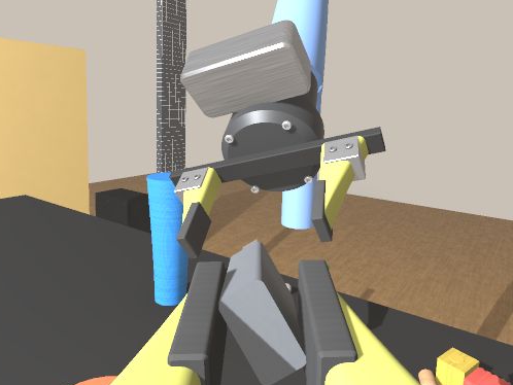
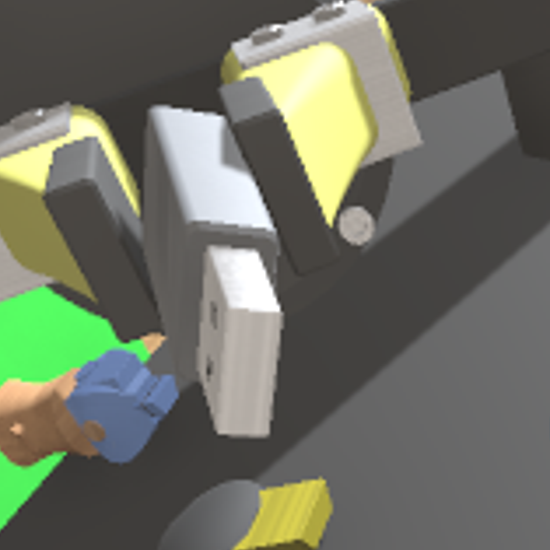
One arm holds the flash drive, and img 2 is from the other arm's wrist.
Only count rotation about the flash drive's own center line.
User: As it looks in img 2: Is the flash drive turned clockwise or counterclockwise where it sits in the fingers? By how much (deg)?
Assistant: Clockwise, 29 deg
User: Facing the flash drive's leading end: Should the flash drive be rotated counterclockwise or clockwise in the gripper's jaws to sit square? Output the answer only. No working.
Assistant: Counterclockwise
